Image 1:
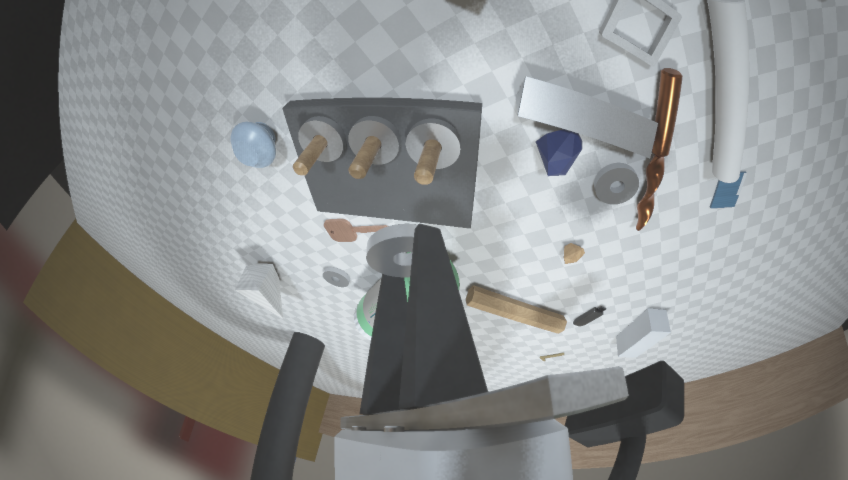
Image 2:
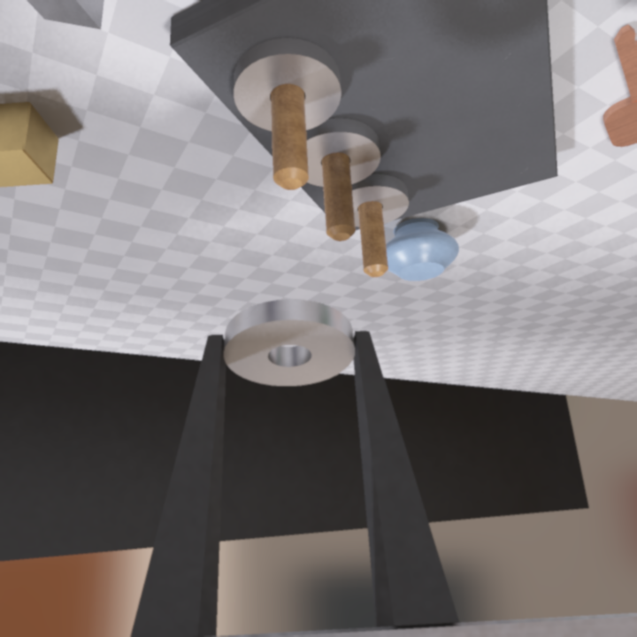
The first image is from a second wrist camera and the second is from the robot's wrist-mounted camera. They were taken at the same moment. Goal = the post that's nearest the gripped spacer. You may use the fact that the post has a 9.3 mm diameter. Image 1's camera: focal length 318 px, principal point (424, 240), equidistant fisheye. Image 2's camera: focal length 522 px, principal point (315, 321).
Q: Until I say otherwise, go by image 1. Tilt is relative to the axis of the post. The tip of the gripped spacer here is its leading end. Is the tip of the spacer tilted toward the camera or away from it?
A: toward
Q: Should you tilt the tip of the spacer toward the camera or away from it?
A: away
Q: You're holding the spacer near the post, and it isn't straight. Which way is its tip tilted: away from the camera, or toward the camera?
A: toward
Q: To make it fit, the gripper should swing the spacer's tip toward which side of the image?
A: Right
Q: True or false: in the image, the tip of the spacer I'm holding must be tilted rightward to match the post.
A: True
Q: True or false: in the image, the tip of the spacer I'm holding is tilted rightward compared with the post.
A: False
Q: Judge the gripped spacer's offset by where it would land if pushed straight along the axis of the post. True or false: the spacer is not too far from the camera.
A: True
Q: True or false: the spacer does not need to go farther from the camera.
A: False
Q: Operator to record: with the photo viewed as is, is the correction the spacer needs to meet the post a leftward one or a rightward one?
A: Leftward
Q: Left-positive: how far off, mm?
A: -1.3 mm
